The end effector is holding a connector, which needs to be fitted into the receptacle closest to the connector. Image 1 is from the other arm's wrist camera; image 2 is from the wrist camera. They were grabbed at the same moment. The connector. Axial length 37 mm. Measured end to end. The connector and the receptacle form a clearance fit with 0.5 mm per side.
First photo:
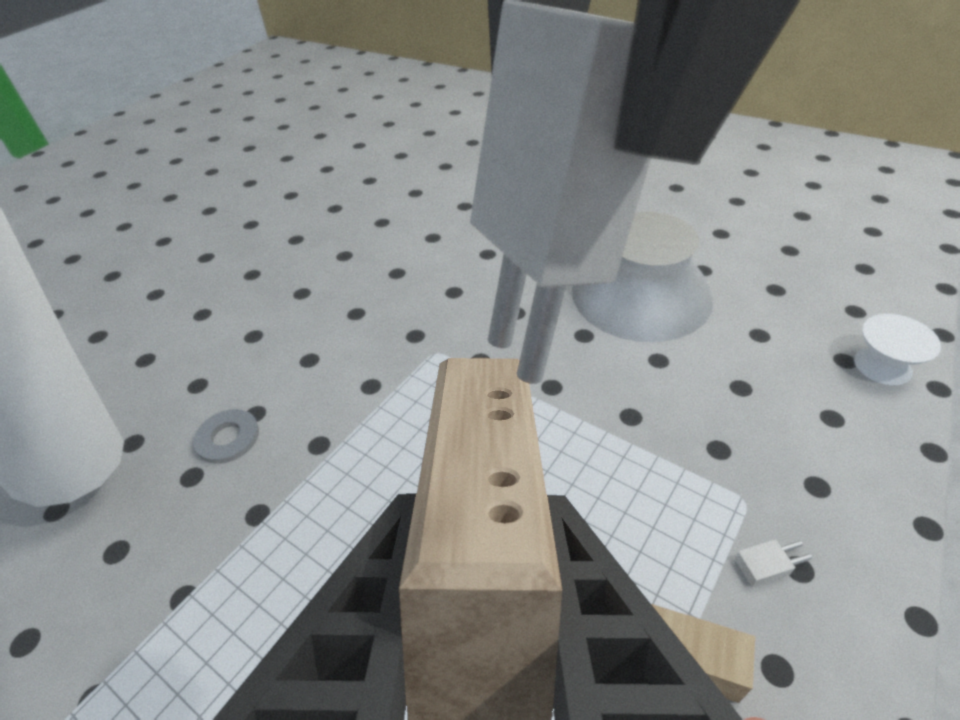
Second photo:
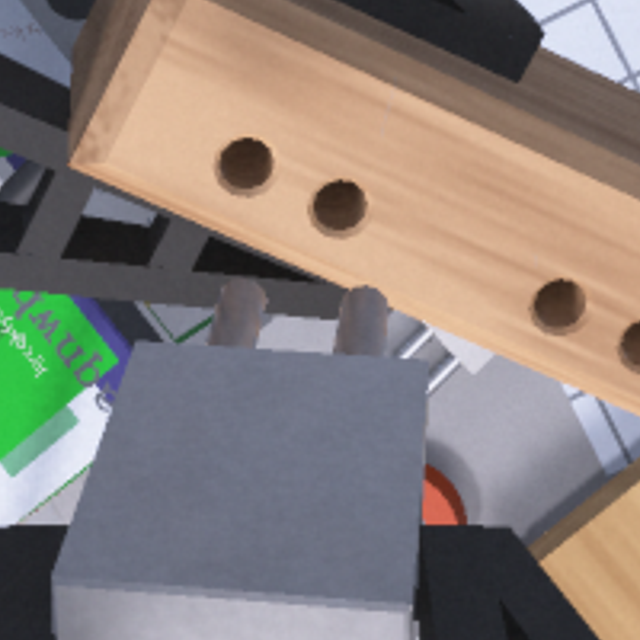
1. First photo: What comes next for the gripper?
Swing the connector's back end 9° left and 8° to the far side, pivoting on its tip. Turn it 26° clockwise, as seen from its back end. Shift the connector 0.9 mm left and 1.1 mm to the far side. Then push it straight in.
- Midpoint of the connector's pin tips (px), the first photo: (514, 358)
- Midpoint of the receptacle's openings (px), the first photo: (503, 493)
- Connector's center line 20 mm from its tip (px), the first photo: (548, 199)
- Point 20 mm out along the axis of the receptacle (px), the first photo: (506, 359)
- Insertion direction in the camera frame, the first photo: [-0.01, 0.92, 0.39]
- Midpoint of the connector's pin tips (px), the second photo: (303, 303)
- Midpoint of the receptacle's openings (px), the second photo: (294, 186)
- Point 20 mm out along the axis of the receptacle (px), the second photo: (324, 294)
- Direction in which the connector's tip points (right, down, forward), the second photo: [0.12, -0.34, 0.93]
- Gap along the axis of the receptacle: 20.7 mm
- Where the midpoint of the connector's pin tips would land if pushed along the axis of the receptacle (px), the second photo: (275, 190)
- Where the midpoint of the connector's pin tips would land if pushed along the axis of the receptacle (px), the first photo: (509, 498)
